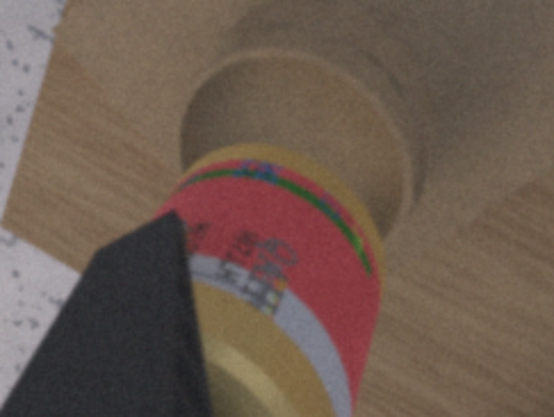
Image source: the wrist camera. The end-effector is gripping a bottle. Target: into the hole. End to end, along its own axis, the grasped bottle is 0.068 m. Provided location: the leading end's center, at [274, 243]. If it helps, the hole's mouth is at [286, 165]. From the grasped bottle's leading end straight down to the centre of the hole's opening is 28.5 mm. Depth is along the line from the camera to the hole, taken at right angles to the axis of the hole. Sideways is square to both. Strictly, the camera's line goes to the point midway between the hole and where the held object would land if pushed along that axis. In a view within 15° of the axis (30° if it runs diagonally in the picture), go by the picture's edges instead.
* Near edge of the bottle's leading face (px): [314, 164]
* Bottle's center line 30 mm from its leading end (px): [226, 345]
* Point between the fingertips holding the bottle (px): [212, 377]
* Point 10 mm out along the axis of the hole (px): [274, 188]
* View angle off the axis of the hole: 34.5°
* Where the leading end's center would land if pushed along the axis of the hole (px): [308, 172]

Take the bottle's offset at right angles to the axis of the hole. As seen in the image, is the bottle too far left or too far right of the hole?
Too far right

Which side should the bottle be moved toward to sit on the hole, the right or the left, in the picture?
left
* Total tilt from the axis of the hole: 0.0°
